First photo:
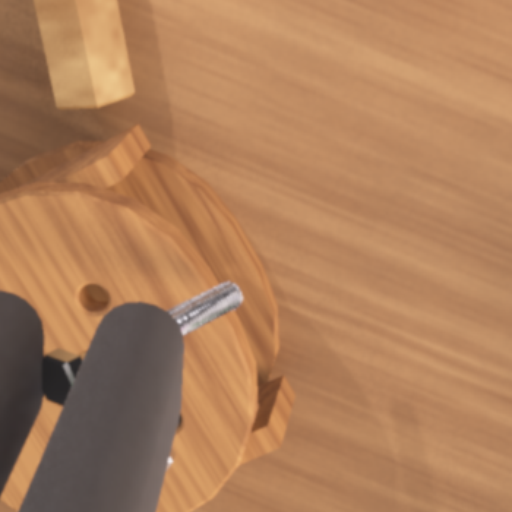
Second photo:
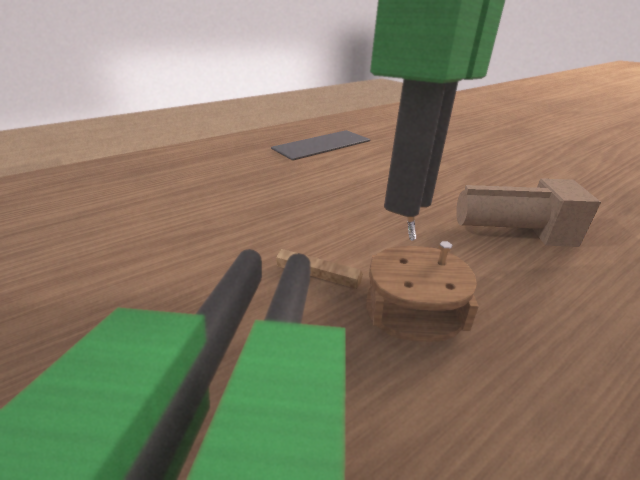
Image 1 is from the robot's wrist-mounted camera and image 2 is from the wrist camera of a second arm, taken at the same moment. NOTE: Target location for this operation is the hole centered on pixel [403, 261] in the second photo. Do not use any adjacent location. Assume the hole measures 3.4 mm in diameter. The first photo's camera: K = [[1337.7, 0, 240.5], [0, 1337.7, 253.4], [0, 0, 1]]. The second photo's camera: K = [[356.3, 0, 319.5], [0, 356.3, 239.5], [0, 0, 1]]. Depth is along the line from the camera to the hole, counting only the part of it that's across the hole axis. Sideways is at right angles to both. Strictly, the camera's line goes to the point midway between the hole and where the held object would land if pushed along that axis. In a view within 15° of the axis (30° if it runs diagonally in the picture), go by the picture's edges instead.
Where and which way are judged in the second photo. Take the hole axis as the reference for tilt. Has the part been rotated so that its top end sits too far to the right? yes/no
no

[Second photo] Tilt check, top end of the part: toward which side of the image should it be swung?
Right

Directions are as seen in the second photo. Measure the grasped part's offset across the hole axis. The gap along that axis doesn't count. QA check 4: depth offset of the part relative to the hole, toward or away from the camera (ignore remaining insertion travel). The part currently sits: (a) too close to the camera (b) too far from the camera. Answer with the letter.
b

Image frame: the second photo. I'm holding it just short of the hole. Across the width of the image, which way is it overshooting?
To the right.

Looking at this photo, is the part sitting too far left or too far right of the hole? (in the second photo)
It's sitting too far right.

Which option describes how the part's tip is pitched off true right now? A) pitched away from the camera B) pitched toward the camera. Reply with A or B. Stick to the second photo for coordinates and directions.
A

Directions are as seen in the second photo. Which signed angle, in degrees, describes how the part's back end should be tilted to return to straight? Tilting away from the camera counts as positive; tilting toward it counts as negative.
+26°

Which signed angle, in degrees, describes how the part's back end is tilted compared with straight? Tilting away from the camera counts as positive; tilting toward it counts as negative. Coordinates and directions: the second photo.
-26°
